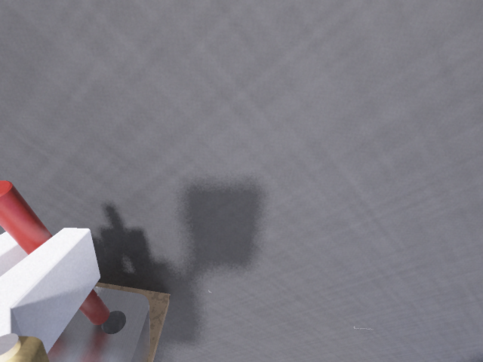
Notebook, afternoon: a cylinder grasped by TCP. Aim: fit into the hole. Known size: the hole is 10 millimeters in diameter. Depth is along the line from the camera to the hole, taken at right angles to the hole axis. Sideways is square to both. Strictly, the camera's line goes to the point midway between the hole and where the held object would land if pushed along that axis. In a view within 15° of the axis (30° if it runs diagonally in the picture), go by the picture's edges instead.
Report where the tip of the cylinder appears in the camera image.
(100, 316)

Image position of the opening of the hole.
(114, 322)

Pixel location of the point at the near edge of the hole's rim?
(116, 332)

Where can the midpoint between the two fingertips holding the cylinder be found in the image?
(58, 253)

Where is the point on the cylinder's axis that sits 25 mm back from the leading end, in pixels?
(76, 287)

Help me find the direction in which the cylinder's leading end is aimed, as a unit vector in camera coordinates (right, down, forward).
[0.01, 0.76, 0.65]

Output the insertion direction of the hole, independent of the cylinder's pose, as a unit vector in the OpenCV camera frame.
[-0.21, 0.75, 0.63]

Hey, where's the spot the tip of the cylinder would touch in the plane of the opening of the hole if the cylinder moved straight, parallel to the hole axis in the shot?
(102, 320)

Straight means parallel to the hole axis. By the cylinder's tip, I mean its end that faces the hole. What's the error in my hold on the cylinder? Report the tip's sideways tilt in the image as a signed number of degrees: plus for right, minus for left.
11.1°

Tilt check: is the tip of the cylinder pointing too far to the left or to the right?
right

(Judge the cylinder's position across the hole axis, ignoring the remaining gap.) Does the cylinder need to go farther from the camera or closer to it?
Closer to the camera, by 2.8 mm.

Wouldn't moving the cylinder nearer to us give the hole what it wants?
Yes

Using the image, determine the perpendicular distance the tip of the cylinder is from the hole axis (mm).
5.1
